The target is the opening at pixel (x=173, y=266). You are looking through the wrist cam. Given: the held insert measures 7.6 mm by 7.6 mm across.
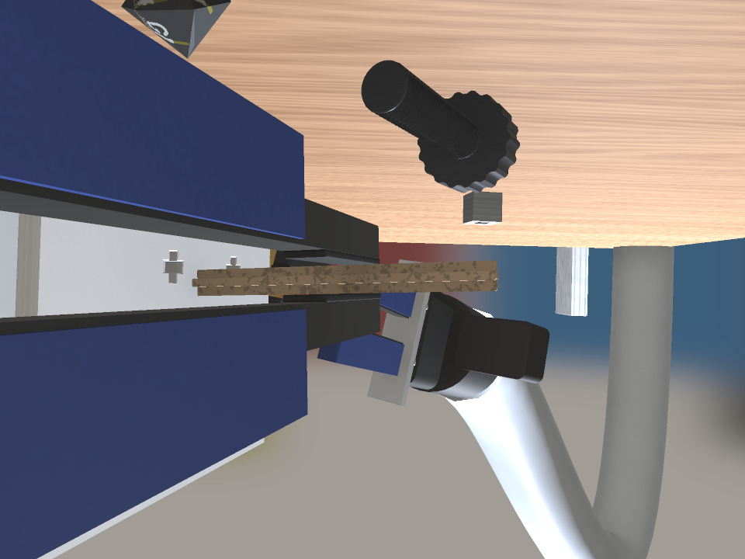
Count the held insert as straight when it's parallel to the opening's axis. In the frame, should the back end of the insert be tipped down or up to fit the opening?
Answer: down
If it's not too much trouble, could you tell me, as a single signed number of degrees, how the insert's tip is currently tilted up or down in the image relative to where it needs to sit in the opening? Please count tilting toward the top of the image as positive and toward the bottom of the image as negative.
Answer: -3°
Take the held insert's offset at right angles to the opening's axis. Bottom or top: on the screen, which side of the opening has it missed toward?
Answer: bottom
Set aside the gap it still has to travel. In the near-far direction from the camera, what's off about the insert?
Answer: It's too far from the camera.
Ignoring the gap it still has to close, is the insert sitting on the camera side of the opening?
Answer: No
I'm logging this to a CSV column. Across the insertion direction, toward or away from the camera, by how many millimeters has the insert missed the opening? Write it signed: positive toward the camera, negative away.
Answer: -10
